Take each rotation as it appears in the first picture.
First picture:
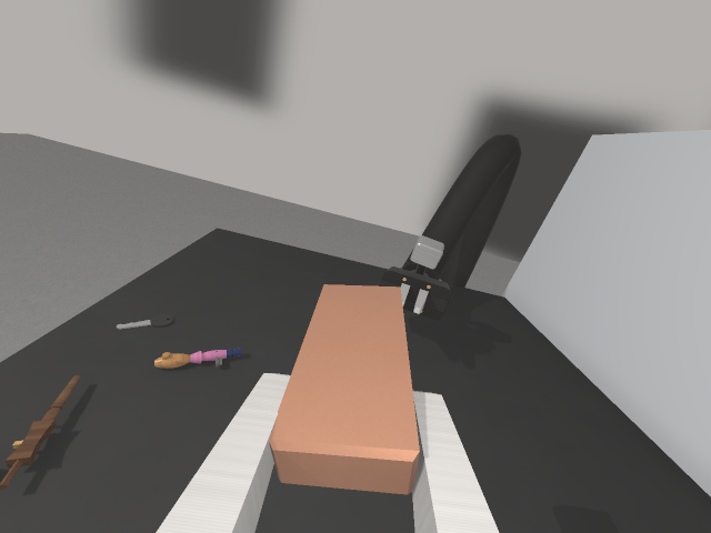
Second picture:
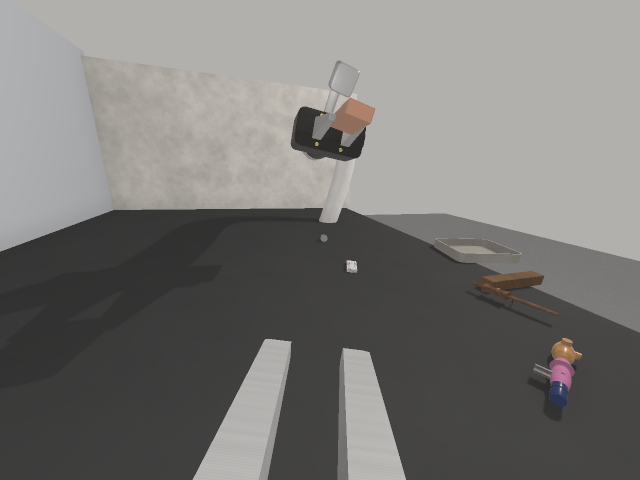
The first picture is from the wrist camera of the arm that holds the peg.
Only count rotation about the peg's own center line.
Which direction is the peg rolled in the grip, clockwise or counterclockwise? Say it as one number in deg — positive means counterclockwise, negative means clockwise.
6
